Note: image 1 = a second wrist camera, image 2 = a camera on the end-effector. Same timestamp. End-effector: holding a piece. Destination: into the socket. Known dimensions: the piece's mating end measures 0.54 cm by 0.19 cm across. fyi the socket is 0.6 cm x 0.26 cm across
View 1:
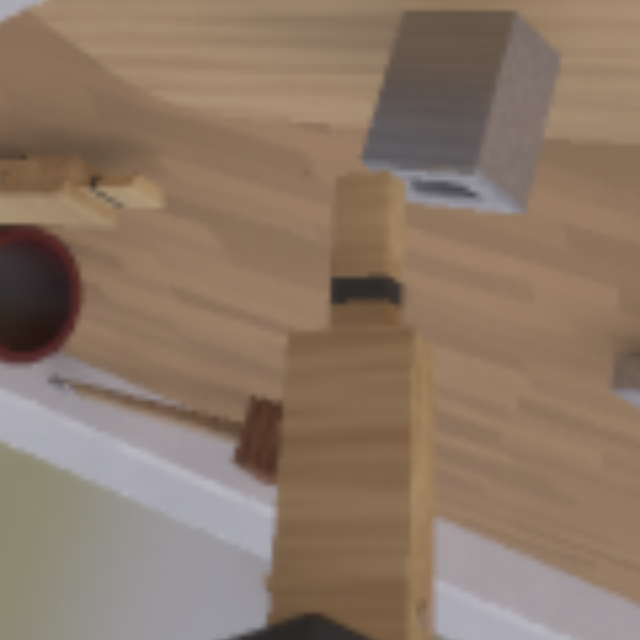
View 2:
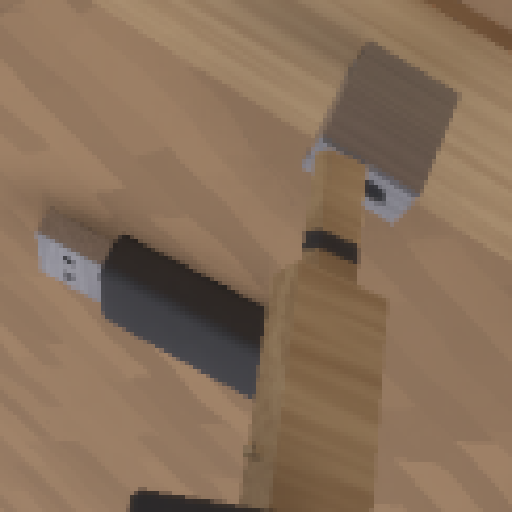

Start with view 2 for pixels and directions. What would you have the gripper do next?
Tilt the piece's rear end 16.4 degrees left and 2.5 degrees to the near side, pivoting on its tip. Roll it 14.7 degrees counterclockwise, as seen from its rear end. Move the piece 2.0 mm right and 5.5 mm to the far side. Then push it straight in.
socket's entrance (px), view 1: (440, 189)
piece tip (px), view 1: (367, 179)
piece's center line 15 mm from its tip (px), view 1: (359, 389)
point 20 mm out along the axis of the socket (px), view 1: (366, 471)
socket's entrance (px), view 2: (357, 183)
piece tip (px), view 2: (343, 160)
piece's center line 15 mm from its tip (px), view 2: (325, 323)
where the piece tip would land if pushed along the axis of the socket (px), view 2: (350, 145)
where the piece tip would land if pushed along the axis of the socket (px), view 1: (373, 156)
